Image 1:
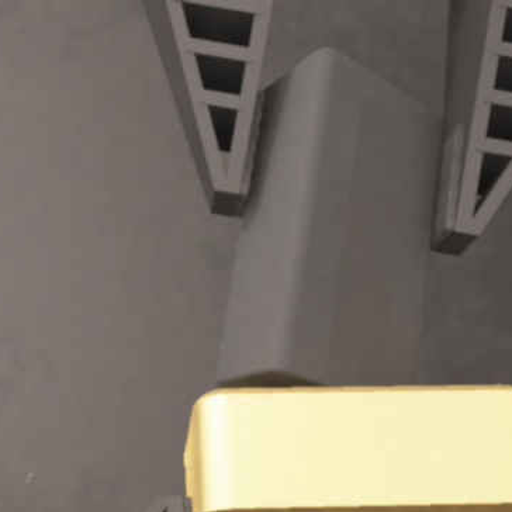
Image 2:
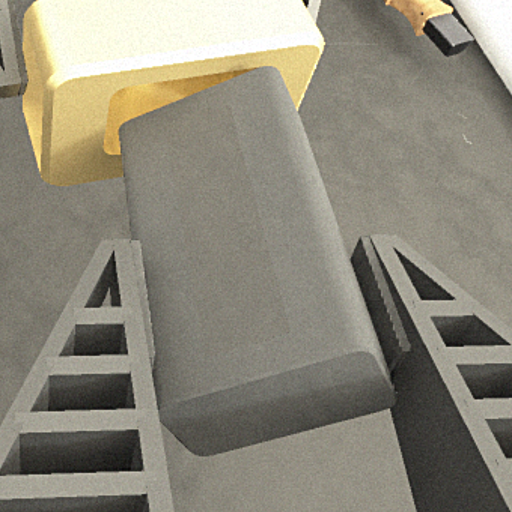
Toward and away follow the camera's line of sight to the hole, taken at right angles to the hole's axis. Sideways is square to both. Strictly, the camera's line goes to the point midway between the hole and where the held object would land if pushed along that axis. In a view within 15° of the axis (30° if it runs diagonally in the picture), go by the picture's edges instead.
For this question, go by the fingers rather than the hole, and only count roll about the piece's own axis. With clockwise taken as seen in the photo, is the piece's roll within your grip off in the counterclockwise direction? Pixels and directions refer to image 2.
Yes
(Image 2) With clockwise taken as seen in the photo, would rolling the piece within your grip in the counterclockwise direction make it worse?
Yes
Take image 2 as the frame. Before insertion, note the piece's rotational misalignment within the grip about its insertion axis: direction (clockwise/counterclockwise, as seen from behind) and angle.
Counterclockwise, 29°
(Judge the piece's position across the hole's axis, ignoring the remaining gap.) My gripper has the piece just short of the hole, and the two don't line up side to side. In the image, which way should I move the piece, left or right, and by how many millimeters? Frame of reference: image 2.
Left, 2.4 mm
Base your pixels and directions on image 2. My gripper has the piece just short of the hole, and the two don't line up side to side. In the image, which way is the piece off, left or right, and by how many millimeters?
Right, 2.4 mm
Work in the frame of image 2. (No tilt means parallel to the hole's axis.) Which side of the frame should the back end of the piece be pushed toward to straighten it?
Right
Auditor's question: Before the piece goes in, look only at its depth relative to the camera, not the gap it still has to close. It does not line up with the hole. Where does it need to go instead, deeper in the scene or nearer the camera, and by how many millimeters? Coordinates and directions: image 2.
Nearer the camera, 2.0 mm
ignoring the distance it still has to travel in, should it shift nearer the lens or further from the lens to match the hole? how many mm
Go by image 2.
nearer the lens, 2.0 mm
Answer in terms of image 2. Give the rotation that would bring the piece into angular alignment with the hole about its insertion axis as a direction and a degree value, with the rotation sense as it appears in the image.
clockwise 29 deg
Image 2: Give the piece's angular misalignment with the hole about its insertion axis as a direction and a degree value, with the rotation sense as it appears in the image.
anticlockwise 29 deg
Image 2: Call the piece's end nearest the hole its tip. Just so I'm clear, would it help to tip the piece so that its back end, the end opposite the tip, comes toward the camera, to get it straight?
No
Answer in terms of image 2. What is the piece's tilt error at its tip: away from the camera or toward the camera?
The tip is off by 12° away from the camera.
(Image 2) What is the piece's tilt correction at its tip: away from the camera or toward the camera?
The tip needs 12° toward the camera.
